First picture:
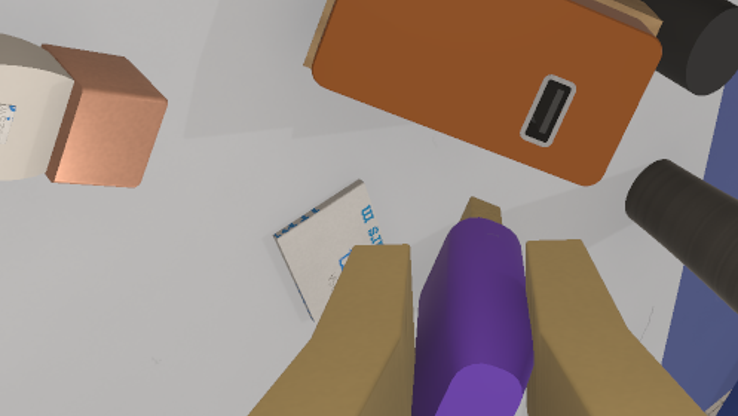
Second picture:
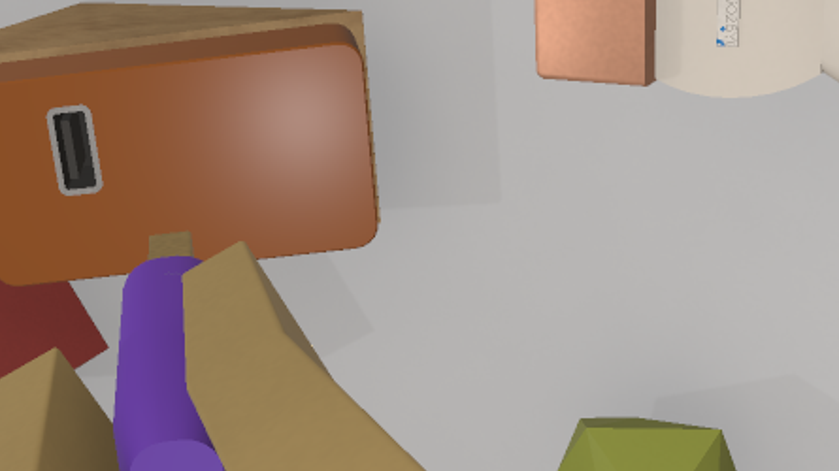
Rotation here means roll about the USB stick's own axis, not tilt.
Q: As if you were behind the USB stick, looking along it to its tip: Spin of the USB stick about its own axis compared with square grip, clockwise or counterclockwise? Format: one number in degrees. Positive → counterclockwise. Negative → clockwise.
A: -25
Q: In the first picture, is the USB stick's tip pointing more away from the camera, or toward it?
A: away
